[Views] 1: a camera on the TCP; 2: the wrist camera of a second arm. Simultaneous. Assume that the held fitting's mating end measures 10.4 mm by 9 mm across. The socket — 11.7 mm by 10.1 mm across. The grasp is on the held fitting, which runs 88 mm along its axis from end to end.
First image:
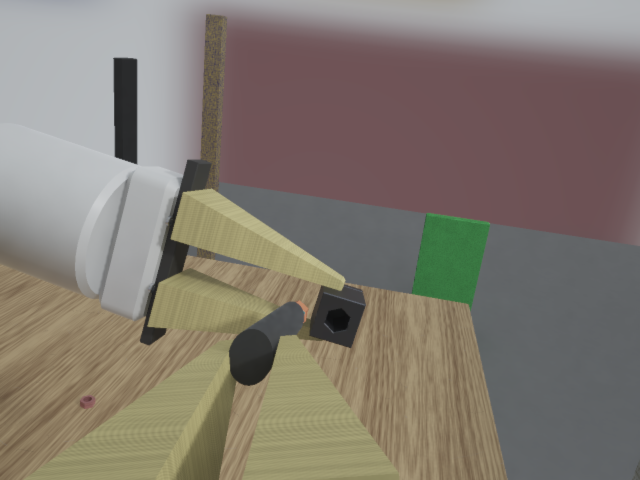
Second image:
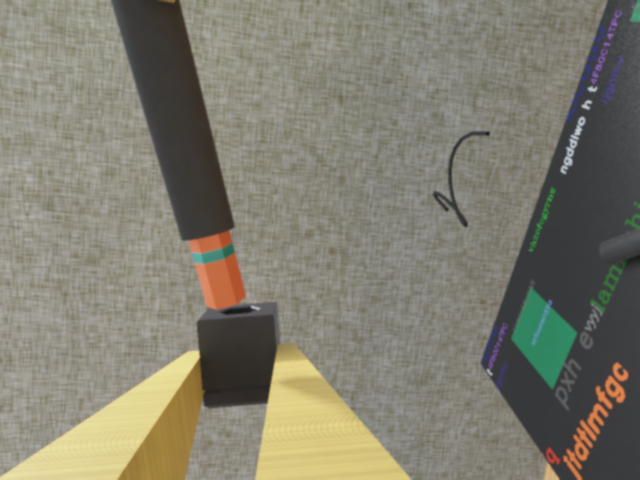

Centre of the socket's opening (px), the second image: (239, 310)
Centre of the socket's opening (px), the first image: (337, 320)
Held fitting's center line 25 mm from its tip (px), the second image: (201, 209)
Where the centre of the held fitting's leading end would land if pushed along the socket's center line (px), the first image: (298, 307)
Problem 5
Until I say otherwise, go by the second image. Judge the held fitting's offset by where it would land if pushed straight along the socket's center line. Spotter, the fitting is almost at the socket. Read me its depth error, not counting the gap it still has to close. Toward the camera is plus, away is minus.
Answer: +18 mm
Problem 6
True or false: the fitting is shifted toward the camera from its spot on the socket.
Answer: True
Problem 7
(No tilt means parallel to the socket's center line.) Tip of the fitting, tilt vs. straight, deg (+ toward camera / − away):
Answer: -7°
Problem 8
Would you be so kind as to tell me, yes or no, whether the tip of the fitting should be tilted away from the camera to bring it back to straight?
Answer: No
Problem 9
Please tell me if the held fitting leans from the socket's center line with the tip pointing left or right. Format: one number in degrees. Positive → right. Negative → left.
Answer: +10
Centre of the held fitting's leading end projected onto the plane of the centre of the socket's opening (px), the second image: (228, 324)
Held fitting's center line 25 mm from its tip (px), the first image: (288, 320)
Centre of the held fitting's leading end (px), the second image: (226, 302)
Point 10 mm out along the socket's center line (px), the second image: (236, 276)
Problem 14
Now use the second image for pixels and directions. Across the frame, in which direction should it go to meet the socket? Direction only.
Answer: right
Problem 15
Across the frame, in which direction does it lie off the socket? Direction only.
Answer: left
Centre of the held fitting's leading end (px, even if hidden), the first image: (297, 311)
